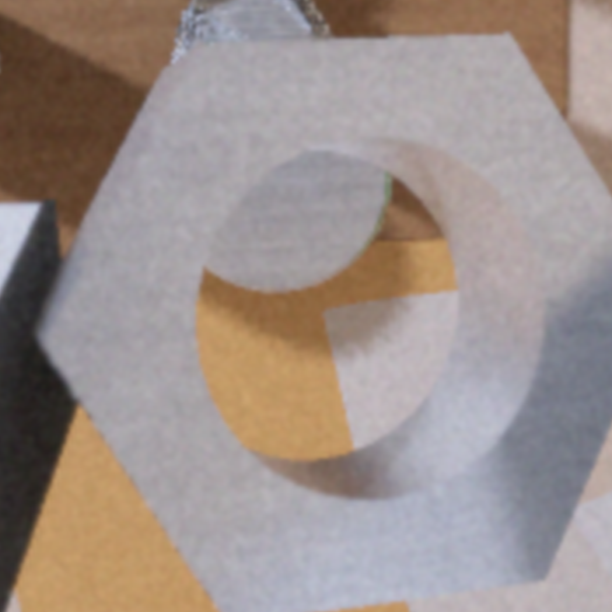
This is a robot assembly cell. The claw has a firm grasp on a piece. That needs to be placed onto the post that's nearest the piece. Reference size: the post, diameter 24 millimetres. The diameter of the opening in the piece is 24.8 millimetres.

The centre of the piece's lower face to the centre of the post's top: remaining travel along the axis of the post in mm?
Unclear from nearly end-on: roughly 31 to 49 mm. A side view would settle it.

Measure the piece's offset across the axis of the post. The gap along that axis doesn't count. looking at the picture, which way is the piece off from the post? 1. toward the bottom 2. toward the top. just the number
1

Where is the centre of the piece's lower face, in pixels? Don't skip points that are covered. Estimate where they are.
(311, 302)

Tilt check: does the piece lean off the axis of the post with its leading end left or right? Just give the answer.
left

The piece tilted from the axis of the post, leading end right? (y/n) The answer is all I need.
no

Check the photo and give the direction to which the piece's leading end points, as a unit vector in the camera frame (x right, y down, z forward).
[-0.30, 0.10, 0.95]

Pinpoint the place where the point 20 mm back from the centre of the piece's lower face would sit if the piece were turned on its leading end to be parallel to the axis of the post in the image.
(331, 394)

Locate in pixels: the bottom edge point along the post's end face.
(281, 287)

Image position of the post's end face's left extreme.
(171, 189)

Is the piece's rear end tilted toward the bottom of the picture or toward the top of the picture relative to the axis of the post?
up

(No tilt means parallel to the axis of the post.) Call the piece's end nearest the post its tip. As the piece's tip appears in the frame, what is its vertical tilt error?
Tip tilted down

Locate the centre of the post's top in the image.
(279, 185)

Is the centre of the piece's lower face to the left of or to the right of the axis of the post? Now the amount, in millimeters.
right, 1 mm

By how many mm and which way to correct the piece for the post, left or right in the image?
1 mm left

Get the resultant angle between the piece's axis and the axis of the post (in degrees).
17°
